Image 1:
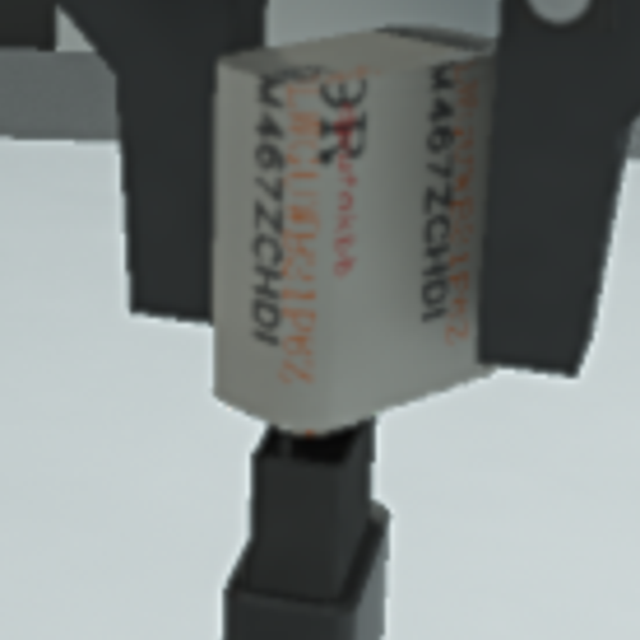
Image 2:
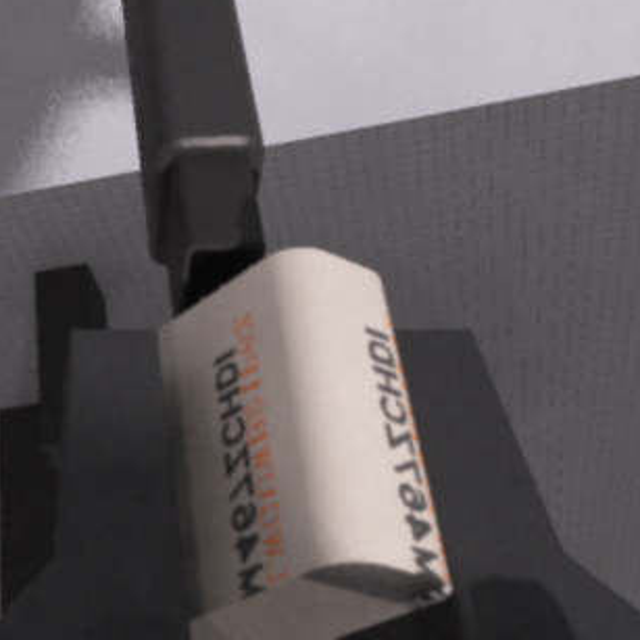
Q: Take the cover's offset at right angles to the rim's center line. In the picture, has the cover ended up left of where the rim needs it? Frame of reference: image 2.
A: No
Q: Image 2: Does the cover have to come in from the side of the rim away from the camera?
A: No
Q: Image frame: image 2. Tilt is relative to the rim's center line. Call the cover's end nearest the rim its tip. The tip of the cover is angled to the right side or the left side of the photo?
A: It is angled to the right side.
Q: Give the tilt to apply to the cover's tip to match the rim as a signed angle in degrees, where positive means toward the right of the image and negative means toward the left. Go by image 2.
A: -2°
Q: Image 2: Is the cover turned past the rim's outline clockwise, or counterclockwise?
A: clockwise
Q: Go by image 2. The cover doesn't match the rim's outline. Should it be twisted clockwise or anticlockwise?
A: anticlockwise
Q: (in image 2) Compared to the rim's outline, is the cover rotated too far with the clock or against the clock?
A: with
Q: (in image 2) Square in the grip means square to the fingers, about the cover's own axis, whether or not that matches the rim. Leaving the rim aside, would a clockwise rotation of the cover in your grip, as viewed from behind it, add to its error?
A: Yes
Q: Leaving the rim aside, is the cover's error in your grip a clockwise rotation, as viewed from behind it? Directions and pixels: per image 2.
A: Yes
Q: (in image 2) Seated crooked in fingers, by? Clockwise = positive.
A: +31°
